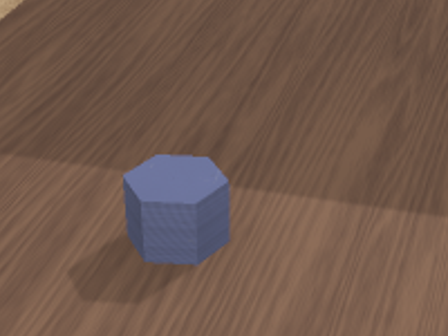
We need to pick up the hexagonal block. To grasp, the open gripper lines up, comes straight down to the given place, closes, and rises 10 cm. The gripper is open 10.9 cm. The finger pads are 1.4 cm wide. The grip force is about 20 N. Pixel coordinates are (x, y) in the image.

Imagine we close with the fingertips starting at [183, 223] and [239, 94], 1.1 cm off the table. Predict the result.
A finger hits the hexagonal block on the way in.
